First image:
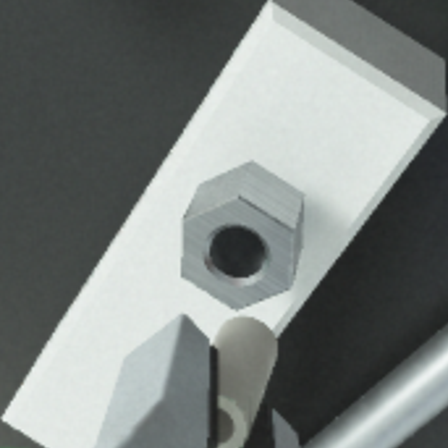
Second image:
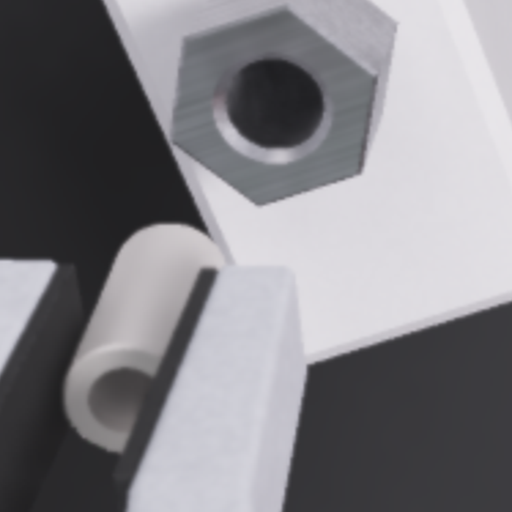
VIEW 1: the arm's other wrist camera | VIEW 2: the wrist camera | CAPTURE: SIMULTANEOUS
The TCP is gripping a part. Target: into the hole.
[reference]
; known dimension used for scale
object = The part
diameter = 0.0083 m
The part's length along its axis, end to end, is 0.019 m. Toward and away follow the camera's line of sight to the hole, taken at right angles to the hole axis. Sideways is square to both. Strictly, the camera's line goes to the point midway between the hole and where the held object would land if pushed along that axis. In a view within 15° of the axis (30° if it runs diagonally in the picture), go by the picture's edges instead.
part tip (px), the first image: (246, 345)
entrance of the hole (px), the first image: (236, 255)
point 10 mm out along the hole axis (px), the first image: (225, 287)
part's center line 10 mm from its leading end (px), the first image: (229, 384)
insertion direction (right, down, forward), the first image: [0.19, -0.33, 0.92]
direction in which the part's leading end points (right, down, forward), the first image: [0.24, -0.28, 0.93]
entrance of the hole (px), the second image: (272, 108)
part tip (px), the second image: (171, 273)
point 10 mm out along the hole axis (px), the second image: (251, 152)
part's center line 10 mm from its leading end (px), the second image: (149, 336)
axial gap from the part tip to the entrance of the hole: 24.3 mm
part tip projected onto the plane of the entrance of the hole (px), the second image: (234, 149)
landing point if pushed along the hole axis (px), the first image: (271, 259)
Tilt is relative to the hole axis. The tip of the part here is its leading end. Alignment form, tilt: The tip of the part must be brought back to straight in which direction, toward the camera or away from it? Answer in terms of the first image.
The tip must be brought back 2° toward the camera.
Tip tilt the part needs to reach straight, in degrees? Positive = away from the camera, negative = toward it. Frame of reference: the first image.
-2°
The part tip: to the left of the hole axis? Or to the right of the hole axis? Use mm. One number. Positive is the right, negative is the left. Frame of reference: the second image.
-1.3
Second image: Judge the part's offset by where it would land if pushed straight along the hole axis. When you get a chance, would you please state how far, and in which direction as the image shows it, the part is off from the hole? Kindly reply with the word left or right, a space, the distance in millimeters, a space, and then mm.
left 1.3 mm
